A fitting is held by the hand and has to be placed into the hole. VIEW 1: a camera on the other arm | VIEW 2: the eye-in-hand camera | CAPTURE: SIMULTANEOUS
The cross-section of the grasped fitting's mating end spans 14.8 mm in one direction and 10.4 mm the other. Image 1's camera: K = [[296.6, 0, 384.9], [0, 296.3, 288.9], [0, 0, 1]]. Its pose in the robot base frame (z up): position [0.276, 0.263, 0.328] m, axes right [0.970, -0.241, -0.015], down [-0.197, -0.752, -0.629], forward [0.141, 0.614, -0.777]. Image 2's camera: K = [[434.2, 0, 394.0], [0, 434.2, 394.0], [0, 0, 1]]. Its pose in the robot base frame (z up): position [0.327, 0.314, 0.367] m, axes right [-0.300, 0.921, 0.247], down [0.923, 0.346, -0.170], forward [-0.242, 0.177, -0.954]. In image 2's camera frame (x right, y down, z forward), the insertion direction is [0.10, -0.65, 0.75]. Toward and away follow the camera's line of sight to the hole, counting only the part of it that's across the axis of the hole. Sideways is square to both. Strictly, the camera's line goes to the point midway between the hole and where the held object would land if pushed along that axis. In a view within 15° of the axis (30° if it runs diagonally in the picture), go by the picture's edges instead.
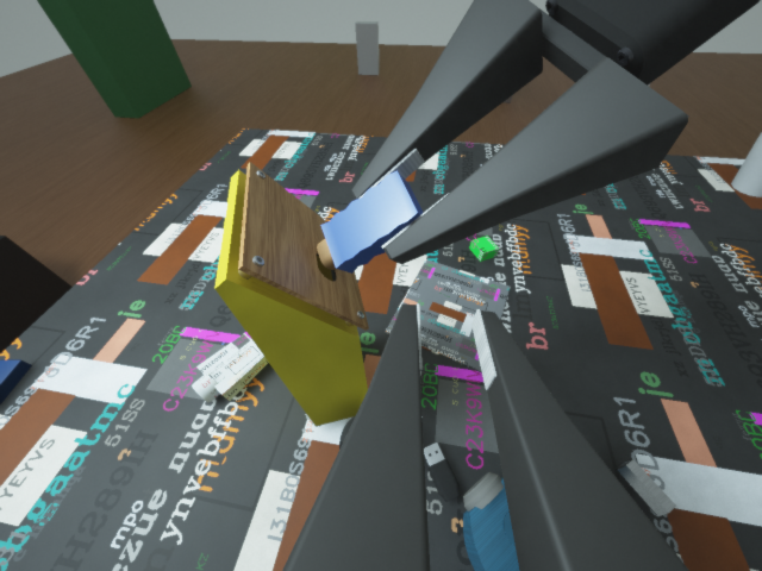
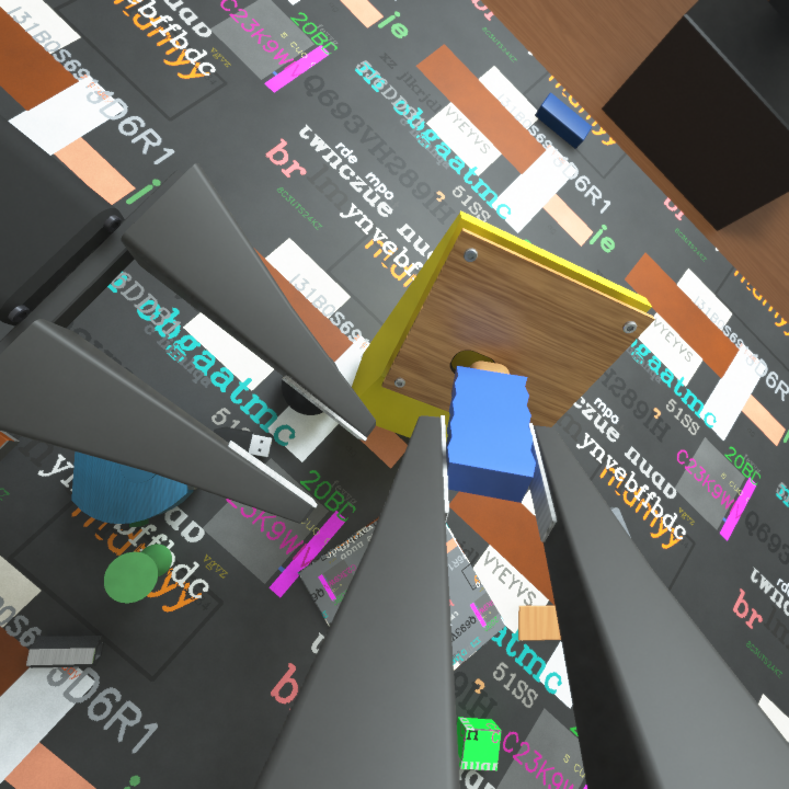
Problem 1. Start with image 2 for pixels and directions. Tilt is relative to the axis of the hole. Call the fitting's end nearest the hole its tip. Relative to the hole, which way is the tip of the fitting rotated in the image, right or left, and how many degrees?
Right, 4 degrees
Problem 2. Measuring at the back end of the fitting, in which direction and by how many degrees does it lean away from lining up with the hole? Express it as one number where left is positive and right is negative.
+4°
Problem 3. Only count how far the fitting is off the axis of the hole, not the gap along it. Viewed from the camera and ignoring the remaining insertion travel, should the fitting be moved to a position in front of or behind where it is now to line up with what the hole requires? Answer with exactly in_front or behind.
in_front
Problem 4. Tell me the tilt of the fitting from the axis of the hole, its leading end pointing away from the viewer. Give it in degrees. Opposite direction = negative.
2
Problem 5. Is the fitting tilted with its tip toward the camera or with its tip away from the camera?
It's tilted 2° with its tip away from the camera.
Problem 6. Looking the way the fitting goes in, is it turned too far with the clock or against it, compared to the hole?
Against it
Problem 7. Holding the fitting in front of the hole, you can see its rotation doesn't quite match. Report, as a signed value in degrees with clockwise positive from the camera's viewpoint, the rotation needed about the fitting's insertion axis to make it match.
+18 degrees
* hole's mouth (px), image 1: (326, 266)
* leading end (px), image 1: (325, 257)
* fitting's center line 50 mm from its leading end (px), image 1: (410, 198)
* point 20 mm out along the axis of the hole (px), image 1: (357, 242)
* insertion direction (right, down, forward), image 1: [-0.78, 0.53, 0.34]
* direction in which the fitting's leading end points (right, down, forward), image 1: [-0.80, 0.46, 0.37]
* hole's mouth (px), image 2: (473, 366)
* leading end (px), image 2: (488, 373)
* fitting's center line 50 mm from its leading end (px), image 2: (486, 479)
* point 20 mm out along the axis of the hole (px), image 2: (475, 403)
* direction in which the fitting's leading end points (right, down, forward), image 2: [0.17, -0.63, 0.76]
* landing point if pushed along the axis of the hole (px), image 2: (488, 372)
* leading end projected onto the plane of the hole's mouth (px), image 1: (324, 257)
